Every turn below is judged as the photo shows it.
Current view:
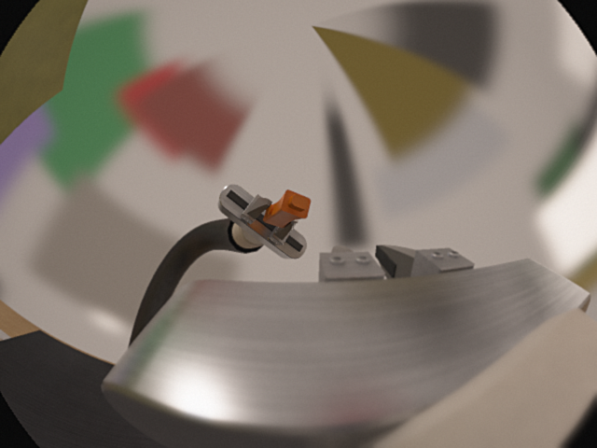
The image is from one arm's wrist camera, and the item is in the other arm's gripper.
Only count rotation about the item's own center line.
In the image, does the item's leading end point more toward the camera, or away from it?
toward
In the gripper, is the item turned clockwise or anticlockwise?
anticlockwise
